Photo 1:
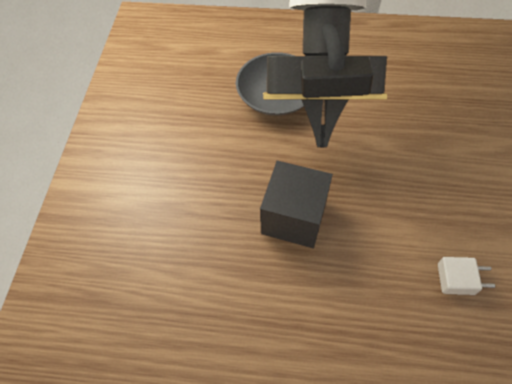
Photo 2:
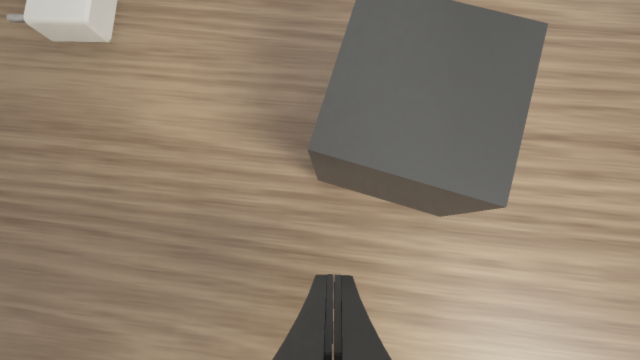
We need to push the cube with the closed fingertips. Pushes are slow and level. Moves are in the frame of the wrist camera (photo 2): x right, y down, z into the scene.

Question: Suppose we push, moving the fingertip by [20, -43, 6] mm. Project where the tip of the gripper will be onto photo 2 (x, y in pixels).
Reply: [392, 149]

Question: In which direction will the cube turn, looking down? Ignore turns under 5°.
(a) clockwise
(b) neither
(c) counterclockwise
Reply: b
